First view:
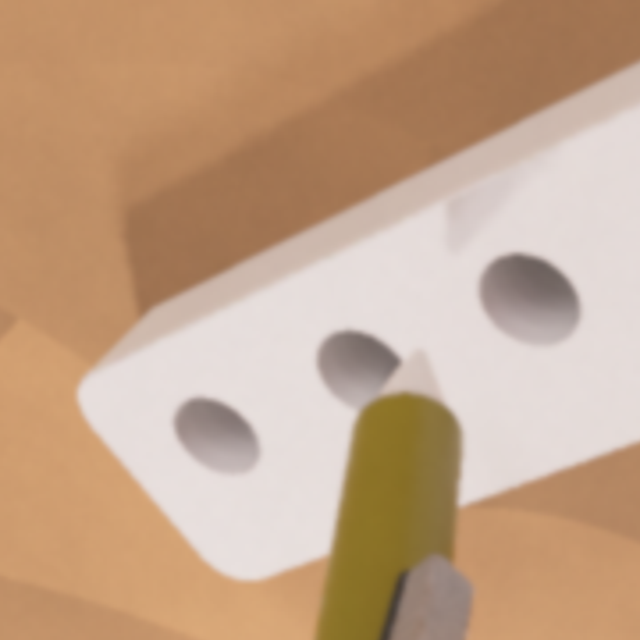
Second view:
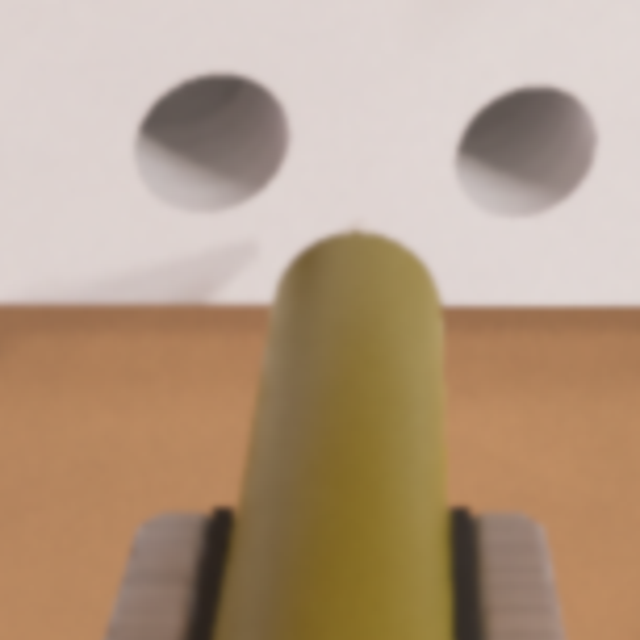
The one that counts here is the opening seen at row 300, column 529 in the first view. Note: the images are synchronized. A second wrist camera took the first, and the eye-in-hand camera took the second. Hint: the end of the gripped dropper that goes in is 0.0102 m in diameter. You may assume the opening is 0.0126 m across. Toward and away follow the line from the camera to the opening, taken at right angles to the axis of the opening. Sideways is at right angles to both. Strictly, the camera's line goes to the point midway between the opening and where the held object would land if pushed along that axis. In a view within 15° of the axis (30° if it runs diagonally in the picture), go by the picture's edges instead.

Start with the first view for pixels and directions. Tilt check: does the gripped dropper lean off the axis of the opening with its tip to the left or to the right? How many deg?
left, 15°

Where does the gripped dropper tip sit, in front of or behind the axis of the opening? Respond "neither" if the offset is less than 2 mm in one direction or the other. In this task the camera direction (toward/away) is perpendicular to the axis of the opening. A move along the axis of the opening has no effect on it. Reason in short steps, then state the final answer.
The first view: tip at (418, 356), opening at (529, 300)
The second view: tip at (362, 230), opening at (212, 143)
Let g be the gap along the axis, d the offset away from the first view's camera, and s the offset to the right in the first view
s ≈ -6.6 mm
In the first view it looks 12.2 mm out along the axis: 0.63 g + 0.78 d + 0.02 s = 12.2
In the second view it looks 8.4 mm across the axis (right is positive): 1.0 d + 0.03 s = 8.4
Solving: g = 8.9 mm, d = 8.6 mm
Final answer: behind

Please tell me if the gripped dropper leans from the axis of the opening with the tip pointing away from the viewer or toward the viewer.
away
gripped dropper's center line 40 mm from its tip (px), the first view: (388, 585)
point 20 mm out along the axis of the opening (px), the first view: (462, 399)
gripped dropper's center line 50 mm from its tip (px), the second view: (339, 558)
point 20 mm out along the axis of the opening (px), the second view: (264, 280)
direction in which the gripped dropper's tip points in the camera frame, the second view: [0.00, -0.16, 0.99]
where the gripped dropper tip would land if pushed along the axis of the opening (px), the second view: (335, 173)
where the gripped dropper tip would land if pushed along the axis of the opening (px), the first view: (449, 314)
